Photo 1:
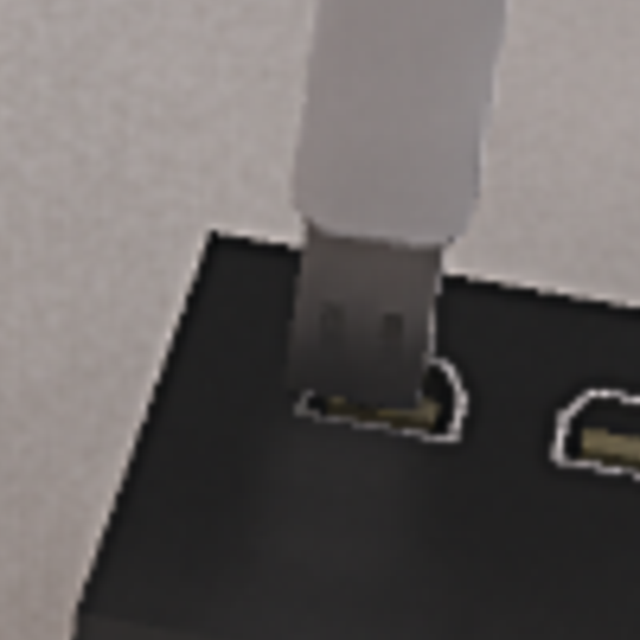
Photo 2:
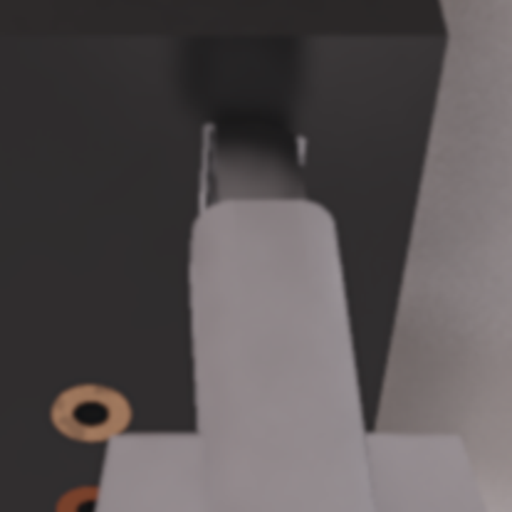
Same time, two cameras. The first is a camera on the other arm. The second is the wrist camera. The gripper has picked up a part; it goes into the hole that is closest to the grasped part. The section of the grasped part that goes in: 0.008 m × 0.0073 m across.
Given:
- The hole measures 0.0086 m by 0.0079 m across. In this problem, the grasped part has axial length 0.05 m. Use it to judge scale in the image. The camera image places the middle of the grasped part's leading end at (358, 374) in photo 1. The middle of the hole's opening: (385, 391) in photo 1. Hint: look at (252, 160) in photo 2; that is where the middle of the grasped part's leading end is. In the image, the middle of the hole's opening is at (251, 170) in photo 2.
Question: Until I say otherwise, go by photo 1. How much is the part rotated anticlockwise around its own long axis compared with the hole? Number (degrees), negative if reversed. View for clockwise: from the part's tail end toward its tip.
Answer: 0
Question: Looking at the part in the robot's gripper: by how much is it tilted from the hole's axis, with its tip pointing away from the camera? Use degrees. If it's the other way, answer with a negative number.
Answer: 0
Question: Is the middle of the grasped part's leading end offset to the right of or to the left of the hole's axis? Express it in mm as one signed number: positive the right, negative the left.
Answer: -1.8
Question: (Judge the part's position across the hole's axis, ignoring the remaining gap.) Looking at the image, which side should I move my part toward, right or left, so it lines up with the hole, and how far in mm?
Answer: Right, 1.8 mm
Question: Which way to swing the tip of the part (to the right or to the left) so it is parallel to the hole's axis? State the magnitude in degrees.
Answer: 0 degrees
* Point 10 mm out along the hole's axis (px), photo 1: (408, 245)
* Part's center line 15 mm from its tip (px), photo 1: (391, 152)
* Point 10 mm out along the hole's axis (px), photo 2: (258, 242)
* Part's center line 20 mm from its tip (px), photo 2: (267, 313)
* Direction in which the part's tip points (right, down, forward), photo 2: [0.00, -0.77, 0.63]
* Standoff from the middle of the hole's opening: 0.9 mm
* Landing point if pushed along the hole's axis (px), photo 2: (251, 153)
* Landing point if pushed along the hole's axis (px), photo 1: (356, 387)
